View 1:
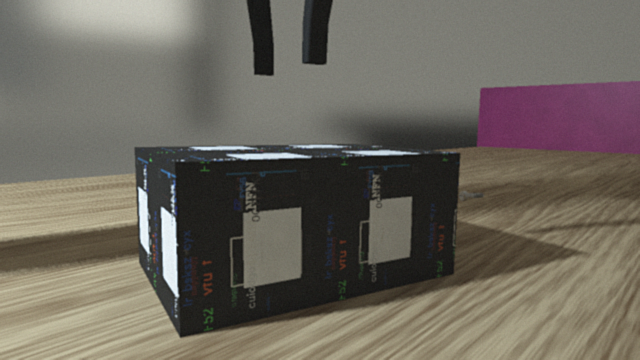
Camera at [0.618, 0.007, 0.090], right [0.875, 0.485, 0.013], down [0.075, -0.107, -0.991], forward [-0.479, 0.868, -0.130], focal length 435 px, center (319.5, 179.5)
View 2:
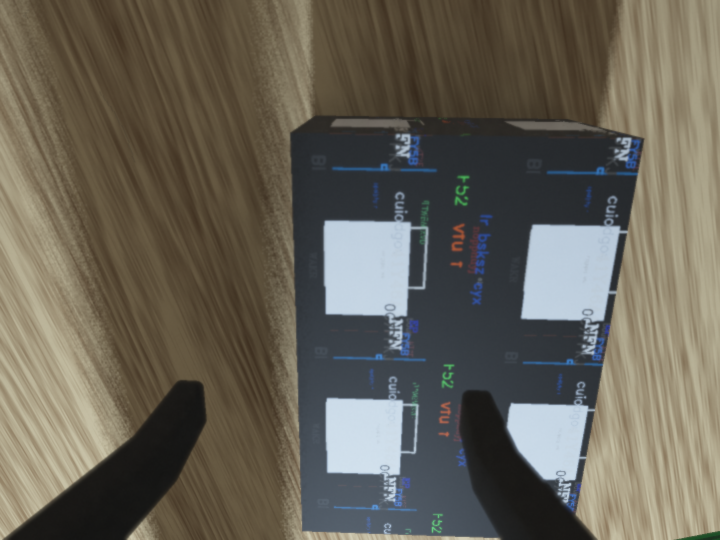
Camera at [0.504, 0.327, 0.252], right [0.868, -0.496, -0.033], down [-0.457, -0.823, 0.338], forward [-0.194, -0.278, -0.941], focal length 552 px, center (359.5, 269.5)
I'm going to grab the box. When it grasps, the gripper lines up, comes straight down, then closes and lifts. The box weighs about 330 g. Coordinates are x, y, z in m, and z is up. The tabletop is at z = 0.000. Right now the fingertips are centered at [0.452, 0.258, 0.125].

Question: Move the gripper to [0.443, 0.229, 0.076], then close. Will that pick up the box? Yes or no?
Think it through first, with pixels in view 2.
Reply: Open fingertips: [271, 398] and [457, 404]
Their height above the table: 0.076 m
Way in: clear.
Between the pads: nothing. They close 0.002 m short of it.
Answer: No

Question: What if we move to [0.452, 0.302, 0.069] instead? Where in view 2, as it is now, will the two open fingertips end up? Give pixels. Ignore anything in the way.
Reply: [182, 216] and [382, 222]
